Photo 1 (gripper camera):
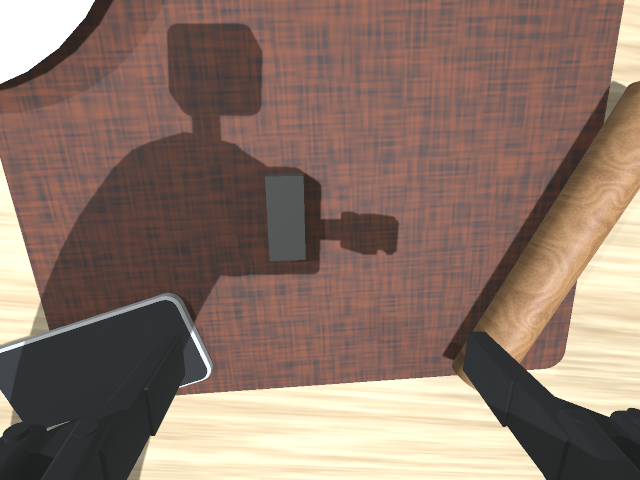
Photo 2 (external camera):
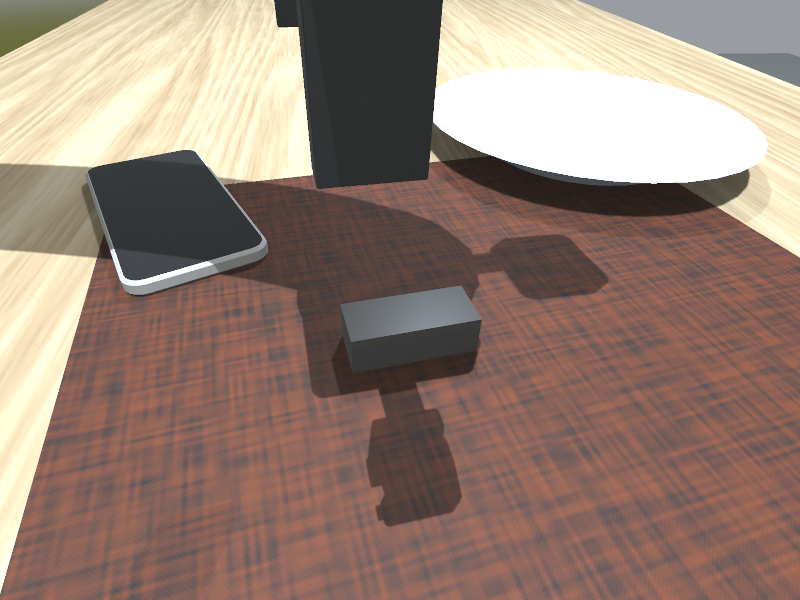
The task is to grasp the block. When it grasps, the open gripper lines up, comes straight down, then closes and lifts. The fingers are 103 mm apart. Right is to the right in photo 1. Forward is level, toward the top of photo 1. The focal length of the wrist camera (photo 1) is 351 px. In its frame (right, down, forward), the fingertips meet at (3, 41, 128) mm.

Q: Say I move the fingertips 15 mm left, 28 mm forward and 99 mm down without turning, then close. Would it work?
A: Yes.
